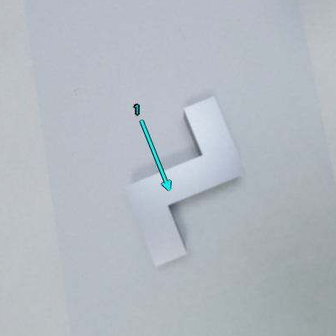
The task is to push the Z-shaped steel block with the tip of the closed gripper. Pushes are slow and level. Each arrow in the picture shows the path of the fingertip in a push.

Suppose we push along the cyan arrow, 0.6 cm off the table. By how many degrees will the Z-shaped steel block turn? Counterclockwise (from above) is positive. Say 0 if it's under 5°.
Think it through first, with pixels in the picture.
The push goes from (141, 121) to (168, 188).
In the picture, it goes mostly down.
The center of mass is at (185, 180).
The push's line passes left of the center of mass.
Pushing down, left of the center of mass, turns it counterclockwise.
Answer: 14
